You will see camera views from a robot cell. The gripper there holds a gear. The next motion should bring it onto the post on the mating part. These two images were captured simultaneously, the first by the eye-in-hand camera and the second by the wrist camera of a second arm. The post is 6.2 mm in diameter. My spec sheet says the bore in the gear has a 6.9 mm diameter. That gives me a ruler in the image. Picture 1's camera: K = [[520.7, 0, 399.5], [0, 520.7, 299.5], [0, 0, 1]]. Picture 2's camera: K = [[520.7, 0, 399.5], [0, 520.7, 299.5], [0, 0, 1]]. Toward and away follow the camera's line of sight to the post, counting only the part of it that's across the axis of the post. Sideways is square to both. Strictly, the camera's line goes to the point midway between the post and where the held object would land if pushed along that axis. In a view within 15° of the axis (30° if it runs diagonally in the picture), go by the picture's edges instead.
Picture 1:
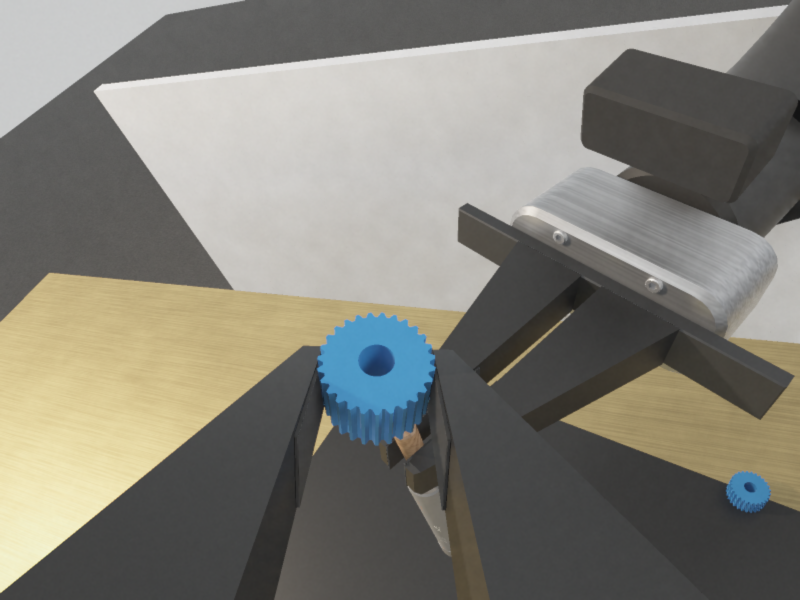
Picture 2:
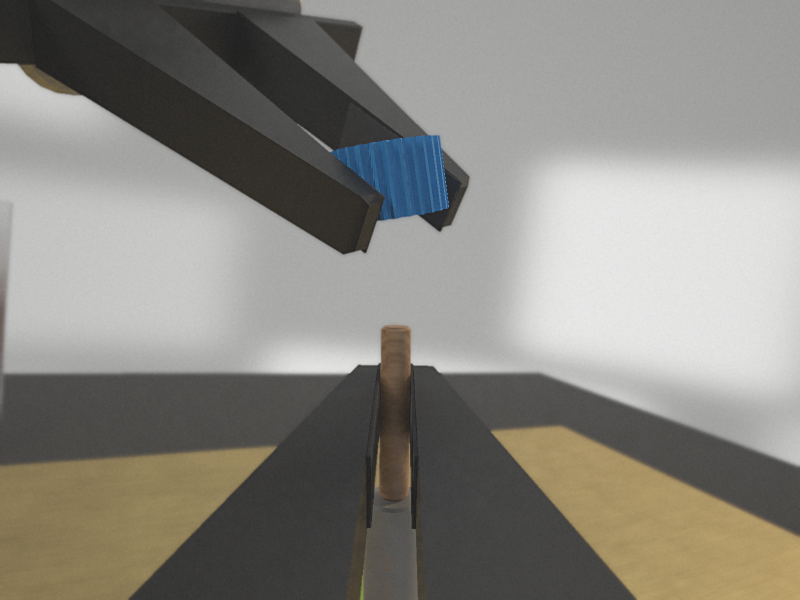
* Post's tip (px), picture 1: [403, 427]
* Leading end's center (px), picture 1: [376, 394]
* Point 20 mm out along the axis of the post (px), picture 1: [386, 389]
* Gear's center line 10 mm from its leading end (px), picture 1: [376, 370]
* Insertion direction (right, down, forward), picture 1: [0.19, 0.60, 0.78]
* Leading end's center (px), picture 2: [395, 214]
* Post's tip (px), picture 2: [396, 326]
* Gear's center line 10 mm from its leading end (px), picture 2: [387, 164]
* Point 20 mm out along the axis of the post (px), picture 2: [397, 225]
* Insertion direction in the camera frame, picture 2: [-0.01, 1.00, 0.07]
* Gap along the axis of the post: 0.0224 m
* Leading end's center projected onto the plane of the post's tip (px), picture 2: [393, 324]
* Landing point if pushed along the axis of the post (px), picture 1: [397, 436]
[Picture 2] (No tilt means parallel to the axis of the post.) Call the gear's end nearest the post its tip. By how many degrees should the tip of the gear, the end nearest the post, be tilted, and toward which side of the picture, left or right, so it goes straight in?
9° to the left
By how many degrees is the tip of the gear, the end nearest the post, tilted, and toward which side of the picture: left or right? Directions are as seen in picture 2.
9° to the right
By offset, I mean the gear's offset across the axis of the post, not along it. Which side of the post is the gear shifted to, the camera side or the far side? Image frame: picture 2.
The far side, 2.7 mm.
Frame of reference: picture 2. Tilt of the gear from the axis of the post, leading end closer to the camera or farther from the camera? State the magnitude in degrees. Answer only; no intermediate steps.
Farther, 9°
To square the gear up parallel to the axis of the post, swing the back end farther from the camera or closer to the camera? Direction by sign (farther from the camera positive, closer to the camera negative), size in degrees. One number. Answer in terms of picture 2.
9
